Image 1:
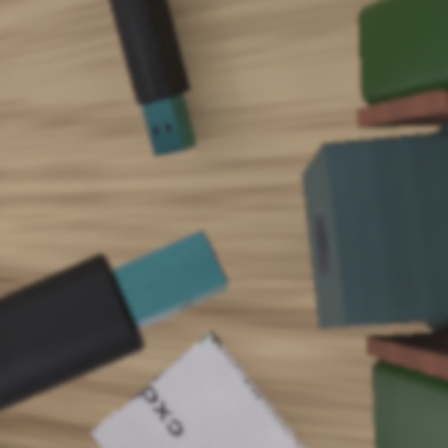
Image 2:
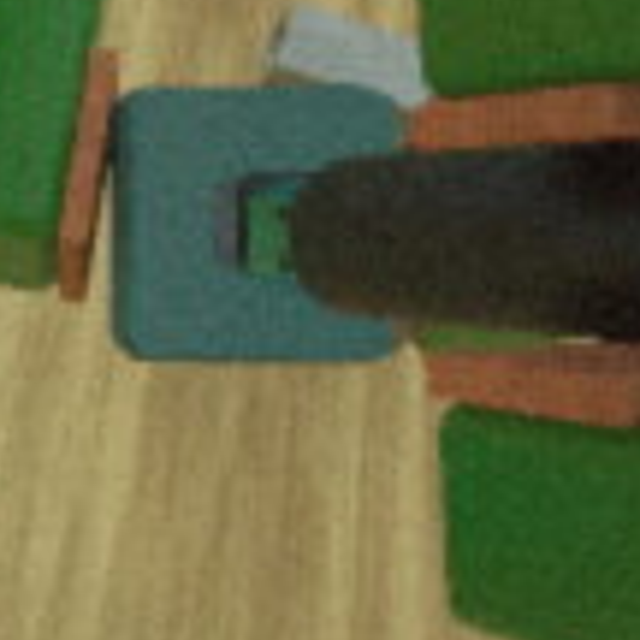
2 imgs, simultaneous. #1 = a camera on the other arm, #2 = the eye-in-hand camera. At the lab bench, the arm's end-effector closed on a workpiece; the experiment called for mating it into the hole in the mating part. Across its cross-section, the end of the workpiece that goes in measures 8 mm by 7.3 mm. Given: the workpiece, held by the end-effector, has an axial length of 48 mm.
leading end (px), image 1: [215, 259]
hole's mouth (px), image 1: [321, 242]
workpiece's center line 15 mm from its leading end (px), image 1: [103, 308]
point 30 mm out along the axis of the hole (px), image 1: [71, 261]
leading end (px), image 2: [294, 234]
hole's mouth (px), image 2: [264, 224]
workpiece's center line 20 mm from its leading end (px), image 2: [435, 236]
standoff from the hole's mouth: 12.4 mm
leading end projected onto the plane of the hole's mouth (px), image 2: [277, 233]
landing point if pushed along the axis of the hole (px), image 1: [321, 251]

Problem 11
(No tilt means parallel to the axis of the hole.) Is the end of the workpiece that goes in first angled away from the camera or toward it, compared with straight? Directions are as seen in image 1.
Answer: away

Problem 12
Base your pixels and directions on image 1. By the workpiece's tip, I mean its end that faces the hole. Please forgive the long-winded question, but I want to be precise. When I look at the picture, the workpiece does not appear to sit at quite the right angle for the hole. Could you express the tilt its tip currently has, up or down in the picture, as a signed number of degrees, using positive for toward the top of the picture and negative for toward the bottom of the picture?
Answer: +19°
